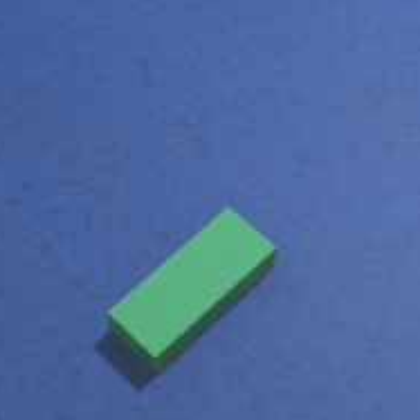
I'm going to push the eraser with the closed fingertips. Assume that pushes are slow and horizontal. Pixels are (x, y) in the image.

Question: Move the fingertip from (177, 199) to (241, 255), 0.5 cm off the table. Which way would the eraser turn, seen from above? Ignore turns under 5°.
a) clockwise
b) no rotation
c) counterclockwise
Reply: a
